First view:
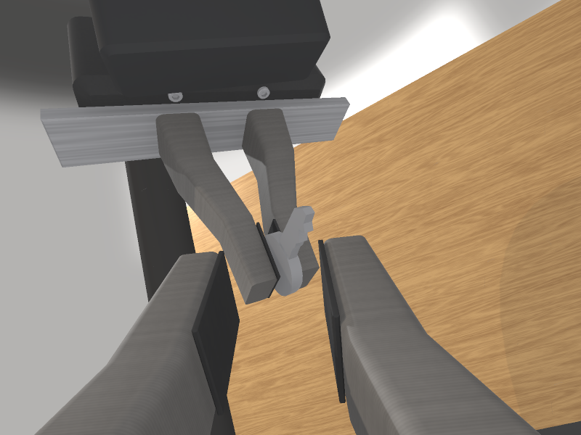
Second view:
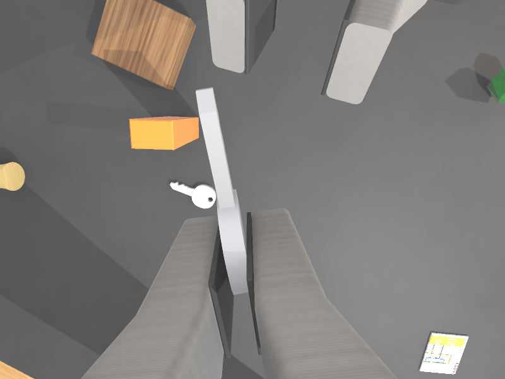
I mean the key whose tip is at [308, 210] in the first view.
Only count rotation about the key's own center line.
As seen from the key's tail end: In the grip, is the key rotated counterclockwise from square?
no
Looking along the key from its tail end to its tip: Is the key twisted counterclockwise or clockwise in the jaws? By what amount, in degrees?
clockwise, 5°
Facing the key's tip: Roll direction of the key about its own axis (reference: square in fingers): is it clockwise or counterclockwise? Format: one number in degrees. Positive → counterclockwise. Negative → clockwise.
5
